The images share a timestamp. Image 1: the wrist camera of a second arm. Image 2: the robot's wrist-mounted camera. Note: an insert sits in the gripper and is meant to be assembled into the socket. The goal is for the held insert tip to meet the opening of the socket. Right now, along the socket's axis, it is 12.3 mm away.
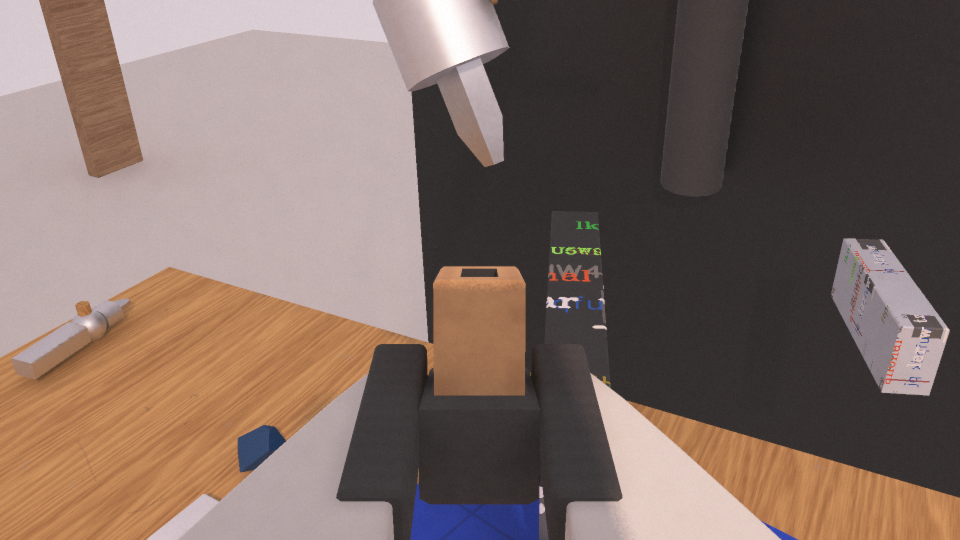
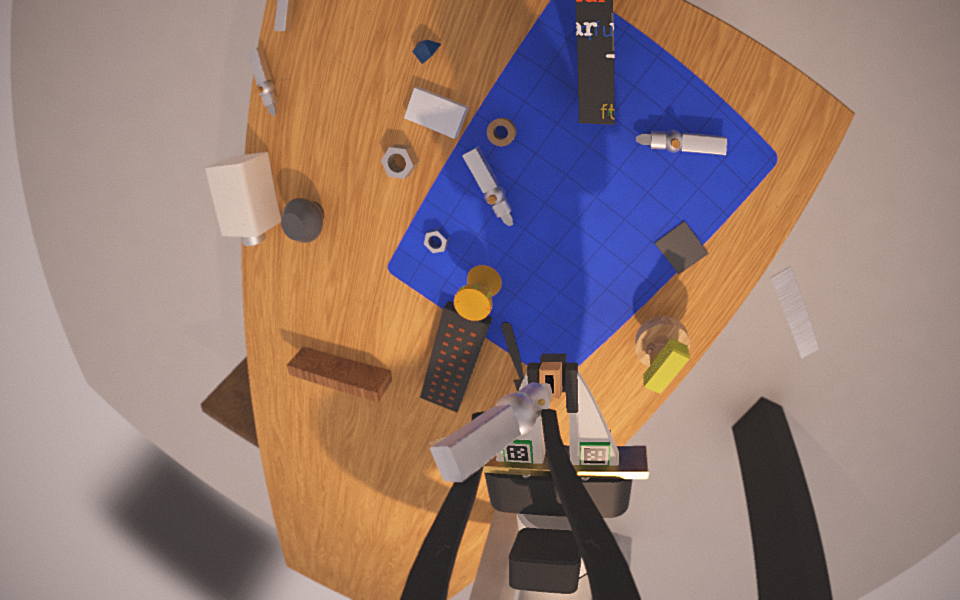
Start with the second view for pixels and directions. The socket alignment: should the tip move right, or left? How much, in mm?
0.7 mm left
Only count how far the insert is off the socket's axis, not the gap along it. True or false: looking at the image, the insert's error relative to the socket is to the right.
True
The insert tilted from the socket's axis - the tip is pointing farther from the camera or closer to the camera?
closer
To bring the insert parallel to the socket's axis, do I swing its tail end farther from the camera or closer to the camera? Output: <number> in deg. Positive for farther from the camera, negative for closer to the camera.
-12
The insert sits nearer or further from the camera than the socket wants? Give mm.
Nearer, 3.1 mm.
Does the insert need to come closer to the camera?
No.
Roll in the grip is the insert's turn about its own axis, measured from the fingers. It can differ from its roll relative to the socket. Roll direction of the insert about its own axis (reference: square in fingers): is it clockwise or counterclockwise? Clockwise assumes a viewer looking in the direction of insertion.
counterclockwise
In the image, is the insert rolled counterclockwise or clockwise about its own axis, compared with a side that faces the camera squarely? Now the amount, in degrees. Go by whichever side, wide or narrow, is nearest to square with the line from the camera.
23° clockwise
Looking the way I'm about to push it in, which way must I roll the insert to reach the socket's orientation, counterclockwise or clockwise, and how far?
Clockwise, 19°.
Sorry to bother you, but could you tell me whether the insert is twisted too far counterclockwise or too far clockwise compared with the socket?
Counterclockwise
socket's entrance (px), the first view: (479, 272)
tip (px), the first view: (494, 163)
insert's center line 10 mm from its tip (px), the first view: (461, 80)
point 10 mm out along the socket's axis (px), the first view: (479, 183)
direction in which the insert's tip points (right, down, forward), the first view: [0.37, 0.92, 0.16]
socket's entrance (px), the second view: (549, 384)
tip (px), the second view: (549, 387)
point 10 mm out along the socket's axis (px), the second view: (546, 391)
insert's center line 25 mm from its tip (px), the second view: (519, 411)
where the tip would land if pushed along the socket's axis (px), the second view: (553, 379)
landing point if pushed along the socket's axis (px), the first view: (493, 270)
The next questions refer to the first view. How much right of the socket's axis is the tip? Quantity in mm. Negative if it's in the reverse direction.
+1.7
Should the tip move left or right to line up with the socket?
left
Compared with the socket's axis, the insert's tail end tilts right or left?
left
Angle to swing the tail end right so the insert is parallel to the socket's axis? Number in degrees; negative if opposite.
+22
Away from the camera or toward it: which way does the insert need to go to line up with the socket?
toward
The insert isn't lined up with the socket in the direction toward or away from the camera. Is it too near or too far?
Too far
